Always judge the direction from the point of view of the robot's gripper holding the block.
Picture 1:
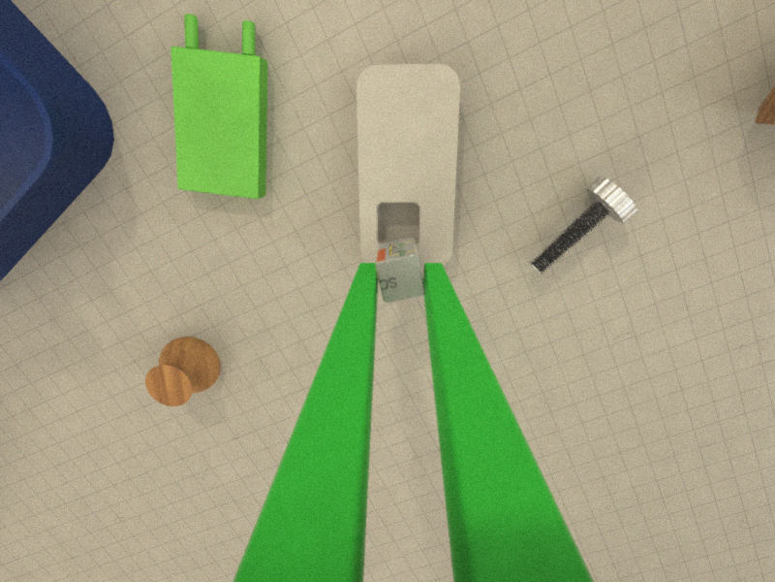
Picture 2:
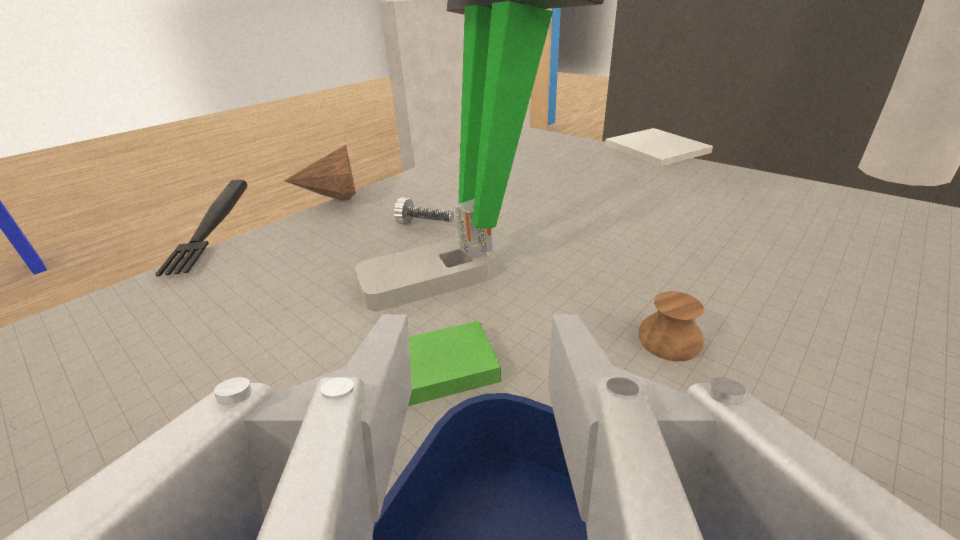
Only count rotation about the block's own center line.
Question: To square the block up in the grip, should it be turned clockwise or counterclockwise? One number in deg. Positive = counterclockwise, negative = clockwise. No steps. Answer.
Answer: -12
